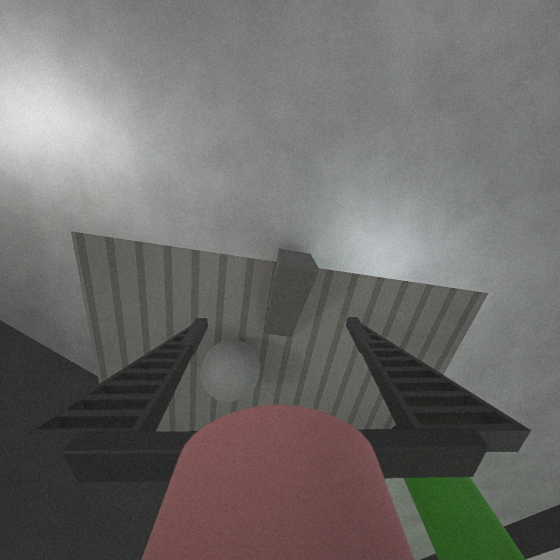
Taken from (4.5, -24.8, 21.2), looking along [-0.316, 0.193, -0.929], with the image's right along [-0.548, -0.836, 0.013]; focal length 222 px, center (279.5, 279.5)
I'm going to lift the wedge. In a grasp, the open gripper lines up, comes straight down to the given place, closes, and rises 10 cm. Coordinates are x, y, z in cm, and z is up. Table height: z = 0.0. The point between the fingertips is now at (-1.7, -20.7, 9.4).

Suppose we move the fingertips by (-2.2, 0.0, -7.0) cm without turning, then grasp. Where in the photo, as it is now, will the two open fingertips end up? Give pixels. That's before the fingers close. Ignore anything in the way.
(245, 298) and (335, 298)

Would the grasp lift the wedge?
Yes

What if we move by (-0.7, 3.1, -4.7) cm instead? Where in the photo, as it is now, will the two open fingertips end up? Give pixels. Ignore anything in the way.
(200, 315) and (301, 314)

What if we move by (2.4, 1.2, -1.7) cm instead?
(177, 291) and (306, 290)
